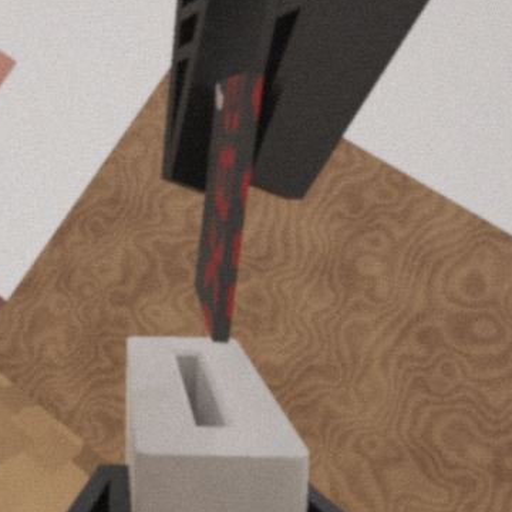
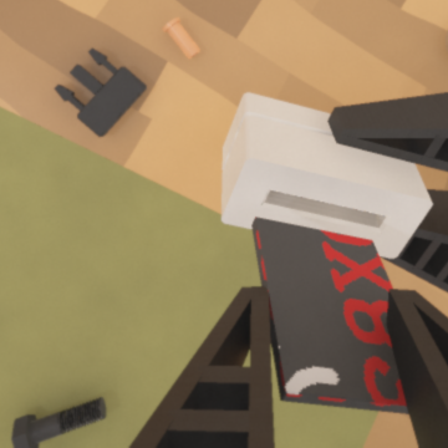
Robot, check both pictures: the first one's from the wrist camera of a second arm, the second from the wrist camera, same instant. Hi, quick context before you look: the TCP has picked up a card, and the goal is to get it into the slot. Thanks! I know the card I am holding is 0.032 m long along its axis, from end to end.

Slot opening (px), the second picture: (326, 211)
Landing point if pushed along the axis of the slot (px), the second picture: (307, 199)
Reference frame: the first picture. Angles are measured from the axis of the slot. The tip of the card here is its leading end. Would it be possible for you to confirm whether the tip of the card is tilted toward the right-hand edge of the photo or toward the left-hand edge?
It is tilted toward the left-hand edge.
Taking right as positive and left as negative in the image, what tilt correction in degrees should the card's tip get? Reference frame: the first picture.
4.7°
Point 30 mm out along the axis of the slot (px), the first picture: (204, 156)
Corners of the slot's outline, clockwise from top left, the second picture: (270, 192), (387, 218), (379, 230), (264, 205)
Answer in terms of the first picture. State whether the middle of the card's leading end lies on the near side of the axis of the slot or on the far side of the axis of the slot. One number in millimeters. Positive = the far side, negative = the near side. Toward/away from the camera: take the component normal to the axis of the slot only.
5.2
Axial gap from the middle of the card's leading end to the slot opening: 8.3 mm
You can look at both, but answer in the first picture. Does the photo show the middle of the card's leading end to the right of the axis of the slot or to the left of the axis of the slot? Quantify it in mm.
Right, 1.3 mm
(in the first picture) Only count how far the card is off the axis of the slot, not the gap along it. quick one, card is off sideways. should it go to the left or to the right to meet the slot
to the left
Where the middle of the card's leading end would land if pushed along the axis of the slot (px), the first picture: (207, 369)
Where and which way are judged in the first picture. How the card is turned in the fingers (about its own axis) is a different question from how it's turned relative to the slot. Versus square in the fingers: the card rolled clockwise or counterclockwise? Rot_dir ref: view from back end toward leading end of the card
Clockwise
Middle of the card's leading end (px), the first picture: (209, 311)
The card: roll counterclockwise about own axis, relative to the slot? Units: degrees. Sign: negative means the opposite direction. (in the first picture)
-2.2
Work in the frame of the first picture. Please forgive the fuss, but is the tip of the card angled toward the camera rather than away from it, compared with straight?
No
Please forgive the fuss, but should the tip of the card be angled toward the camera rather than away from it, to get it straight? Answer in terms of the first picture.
Yes
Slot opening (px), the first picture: (197, 382)
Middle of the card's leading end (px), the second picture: (313, 231)
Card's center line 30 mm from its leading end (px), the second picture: (361, 391)
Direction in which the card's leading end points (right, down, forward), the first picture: [-0.09, 0.98, 0.17]
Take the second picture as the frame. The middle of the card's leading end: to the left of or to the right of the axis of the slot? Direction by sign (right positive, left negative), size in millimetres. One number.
-3.2
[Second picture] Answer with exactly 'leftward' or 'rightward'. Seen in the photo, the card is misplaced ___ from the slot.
leftward
